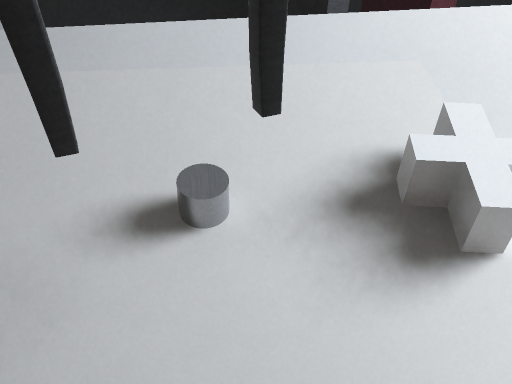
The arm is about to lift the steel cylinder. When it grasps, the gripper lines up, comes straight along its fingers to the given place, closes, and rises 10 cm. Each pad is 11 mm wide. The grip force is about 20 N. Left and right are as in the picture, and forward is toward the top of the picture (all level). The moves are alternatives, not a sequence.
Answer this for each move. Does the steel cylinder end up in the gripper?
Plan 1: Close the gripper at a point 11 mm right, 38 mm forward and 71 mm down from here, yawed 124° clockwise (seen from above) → Yes.
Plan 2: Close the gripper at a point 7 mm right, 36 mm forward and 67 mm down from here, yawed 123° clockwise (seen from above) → Yes.
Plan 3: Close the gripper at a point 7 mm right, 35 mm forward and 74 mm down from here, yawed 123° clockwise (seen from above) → Yes.
